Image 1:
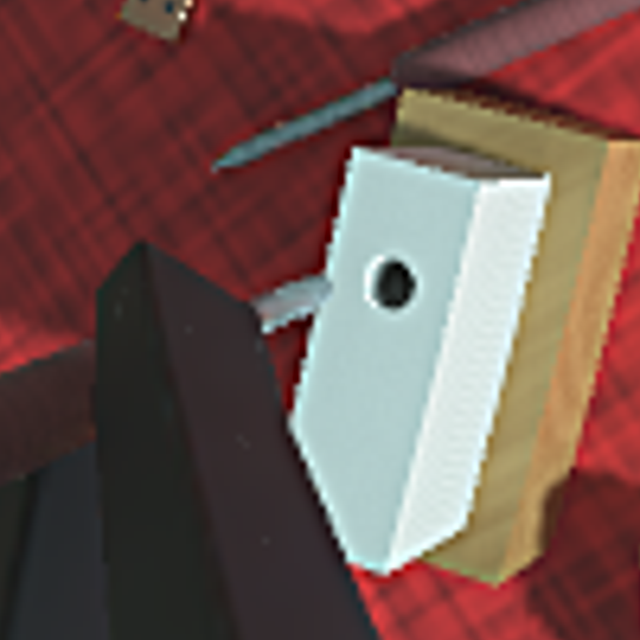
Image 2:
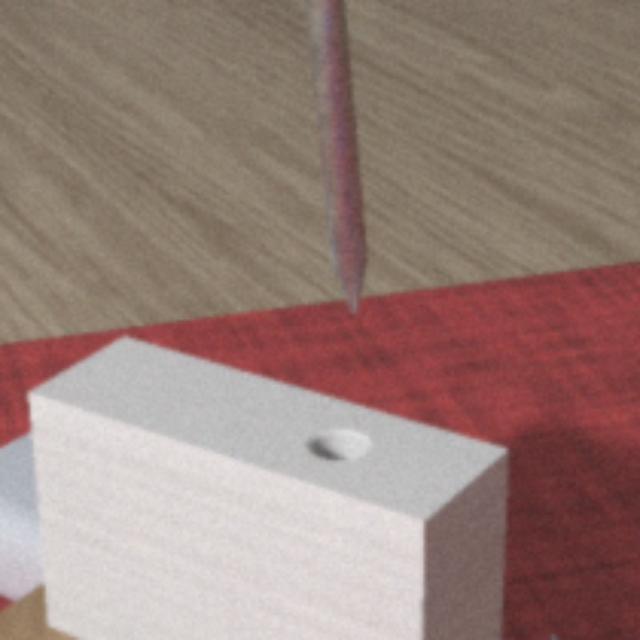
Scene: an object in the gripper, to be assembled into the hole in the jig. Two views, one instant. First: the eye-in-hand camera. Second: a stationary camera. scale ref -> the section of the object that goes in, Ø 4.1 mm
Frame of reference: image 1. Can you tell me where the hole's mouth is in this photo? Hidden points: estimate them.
(388, 284)

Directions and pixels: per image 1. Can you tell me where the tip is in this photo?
(332, 283)

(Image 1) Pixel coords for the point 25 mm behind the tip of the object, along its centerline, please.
(262, 314)

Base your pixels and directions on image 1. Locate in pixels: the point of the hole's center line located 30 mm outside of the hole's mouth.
(298, 303)

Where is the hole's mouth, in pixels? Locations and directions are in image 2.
(339, 444)

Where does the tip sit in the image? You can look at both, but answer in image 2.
(354, 311)

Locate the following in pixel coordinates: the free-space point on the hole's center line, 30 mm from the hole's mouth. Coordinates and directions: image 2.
(338, 195)

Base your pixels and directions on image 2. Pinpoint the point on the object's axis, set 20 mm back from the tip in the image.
(338, 142)

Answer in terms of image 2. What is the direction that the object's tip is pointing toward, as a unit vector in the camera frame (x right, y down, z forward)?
[0.13, 0.88, 0.46]

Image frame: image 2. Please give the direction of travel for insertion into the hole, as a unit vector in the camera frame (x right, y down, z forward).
[0.04, 0.90, 0.43]

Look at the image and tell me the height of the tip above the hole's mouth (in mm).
16

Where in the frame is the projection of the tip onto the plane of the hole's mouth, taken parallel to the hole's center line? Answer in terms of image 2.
(353, 440)

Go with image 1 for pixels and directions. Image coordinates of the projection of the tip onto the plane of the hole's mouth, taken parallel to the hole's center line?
(378, 274)

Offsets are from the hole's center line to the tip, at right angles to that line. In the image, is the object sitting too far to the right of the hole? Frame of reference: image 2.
Yes

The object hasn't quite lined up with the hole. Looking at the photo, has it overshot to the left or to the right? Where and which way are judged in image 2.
It has overshot to the right.

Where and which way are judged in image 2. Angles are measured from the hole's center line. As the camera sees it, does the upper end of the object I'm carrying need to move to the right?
Yes

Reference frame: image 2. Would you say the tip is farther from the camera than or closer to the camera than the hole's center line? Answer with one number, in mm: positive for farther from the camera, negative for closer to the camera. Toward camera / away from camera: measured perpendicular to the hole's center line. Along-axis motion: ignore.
1

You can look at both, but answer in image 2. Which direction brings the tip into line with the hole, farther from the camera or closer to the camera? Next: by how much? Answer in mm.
1 mm closer

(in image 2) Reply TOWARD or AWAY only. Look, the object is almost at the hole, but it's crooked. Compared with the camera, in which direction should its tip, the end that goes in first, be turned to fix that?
TOWARD

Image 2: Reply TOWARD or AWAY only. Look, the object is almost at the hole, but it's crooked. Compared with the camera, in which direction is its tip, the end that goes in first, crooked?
AWAY
